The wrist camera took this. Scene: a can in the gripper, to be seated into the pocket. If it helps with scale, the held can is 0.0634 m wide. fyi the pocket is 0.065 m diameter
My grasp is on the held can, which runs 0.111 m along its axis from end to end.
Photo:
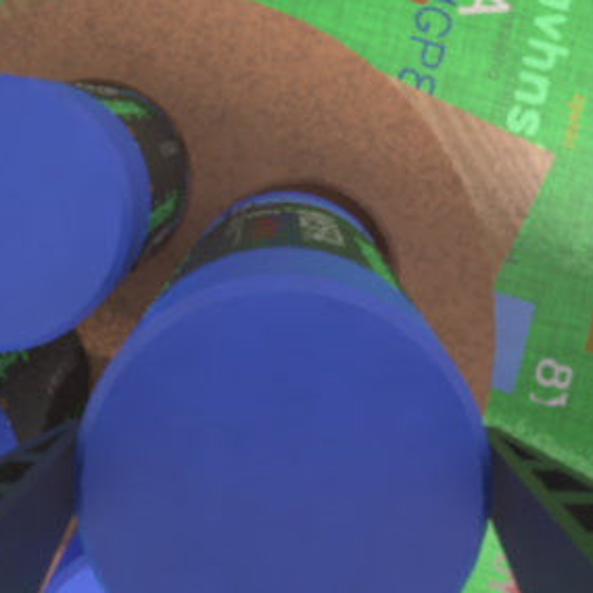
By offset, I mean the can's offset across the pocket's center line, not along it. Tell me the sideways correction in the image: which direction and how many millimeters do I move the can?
Right, 4.8 mm

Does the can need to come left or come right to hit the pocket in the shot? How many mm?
Right, 4.8 mm

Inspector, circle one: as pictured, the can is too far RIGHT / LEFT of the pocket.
Left
